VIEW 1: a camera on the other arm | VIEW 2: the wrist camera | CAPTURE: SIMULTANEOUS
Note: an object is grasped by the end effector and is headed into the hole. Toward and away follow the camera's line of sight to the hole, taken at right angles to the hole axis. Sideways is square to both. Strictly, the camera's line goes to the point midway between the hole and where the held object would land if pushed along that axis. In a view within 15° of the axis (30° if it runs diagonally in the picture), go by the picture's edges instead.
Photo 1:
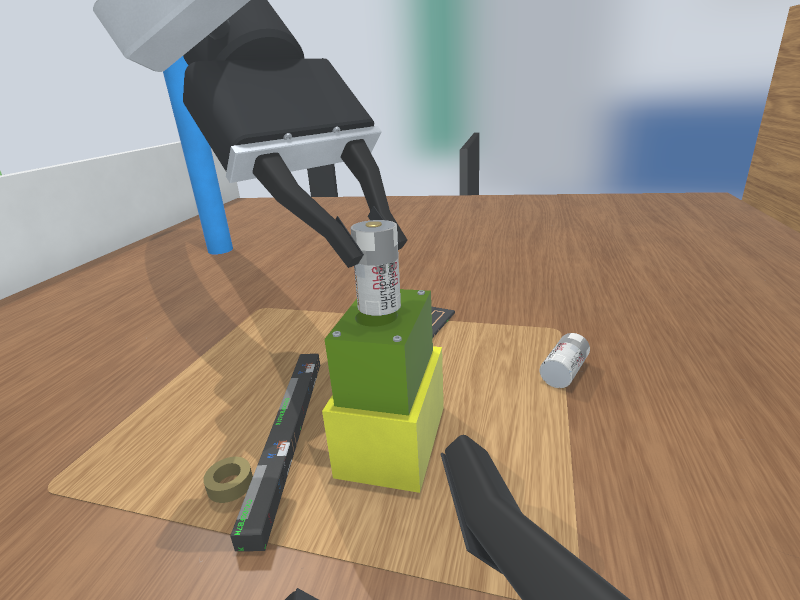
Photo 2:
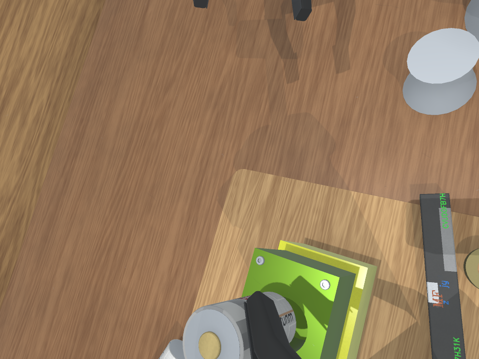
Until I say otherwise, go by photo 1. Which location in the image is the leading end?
(379, 306)

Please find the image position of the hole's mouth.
(376, 316)

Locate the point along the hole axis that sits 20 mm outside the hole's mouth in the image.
(373, 286)

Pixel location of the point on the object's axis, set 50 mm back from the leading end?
(373, 225)

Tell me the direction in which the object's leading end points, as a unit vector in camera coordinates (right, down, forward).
[0.05, 0.91, 0.41]

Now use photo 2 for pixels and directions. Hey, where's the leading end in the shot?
(270, 319)

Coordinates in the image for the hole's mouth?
(281, 324)

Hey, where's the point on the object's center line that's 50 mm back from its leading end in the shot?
(210, 345)

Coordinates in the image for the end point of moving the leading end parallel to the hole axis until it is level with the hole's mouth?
(277, 317)

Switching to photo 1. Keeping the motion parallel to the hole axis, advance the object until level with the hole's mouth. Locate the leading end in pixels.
(380, 318)

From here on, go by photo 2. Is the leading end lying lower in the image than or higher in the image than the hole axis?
higher

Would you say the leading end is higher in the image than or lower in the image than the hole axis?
higher

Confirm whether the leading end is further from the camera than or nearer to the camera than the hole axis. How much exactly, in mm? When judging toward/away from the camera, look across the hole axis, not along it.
further, 1 mm

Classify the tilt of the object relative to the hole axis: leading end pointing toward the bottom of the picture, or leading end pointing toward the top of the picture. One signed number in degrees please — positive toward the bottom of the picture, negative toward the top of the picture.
0

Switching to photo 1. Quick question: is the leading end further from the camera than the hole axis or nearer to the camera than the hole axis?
nearer

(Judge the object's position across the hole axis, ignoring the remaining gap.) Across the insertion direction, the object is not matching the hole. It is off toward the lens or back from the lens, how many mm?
Toward the lens, 3 mm.
